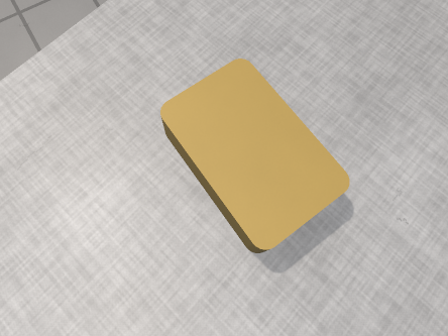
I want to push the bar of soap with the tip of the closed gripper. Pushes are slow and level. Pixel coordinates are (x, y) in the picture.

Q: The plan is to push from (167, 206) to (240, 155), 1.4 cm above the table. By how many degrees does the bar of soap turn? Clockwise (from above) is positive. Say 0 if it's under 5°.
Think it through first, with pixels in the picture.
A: In the picture, it goes mostly right.
The center of mass is at (248, 152).
The push's line passes through the center of mass.
Pushing right, through the center of mass, slides it with almost no turn.
Answer: 0
